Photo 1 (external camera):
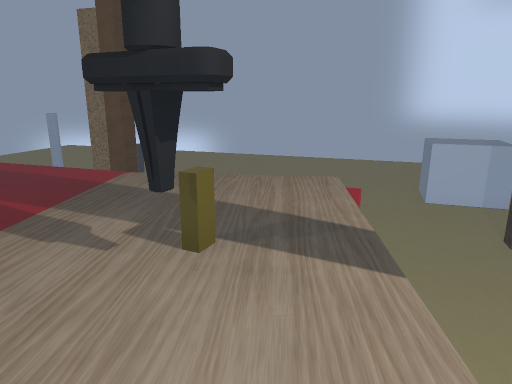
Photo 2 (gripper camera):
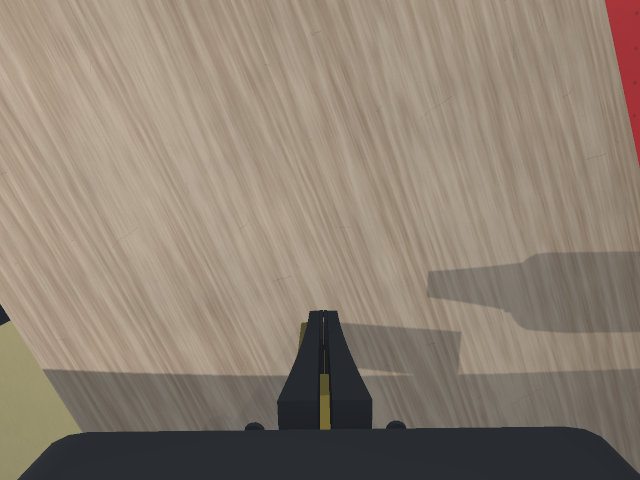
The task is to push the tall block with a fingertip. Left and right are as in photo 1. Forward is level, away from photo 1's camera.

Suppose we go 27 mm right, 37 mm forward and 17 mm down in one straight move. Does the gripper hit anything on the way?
Yes
